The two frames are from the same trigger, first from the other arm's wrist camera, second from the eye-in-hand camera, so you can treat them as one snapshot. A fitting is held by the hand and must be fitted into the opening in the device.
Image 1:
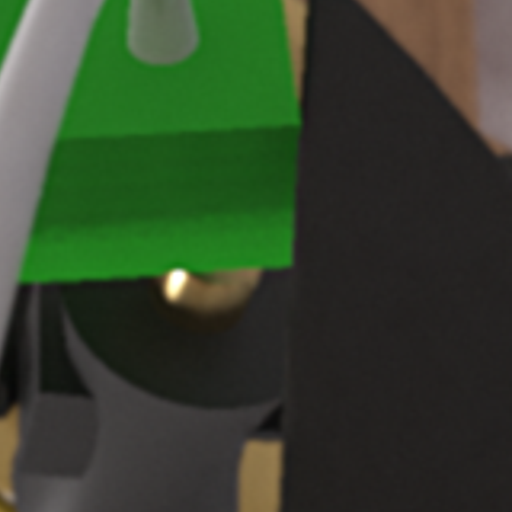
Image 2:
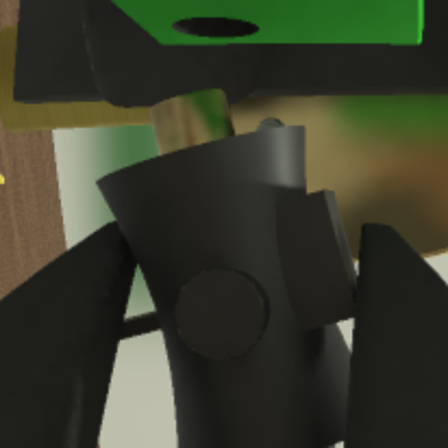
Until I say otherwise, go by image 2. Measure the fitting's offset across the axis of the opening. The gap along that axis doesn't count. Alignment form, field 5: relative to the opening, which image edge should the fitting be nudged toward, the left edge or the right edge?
Right edge
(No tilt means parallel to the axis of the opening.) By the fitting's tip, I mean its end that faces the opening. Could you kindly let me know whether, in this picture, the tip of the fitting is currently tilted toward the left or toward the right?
The tip is tilted toward the left.
